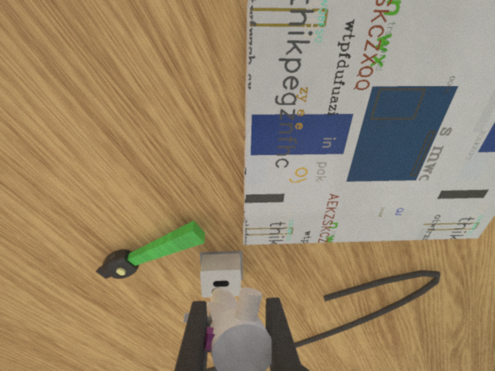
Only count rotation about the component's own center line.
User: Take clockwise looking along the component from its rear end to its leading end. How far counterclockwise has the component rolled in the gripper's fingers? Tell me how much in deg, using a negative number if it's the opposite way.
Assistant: -14
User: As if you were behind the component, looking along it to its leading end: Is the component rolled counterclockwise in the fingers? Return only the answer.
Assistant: no
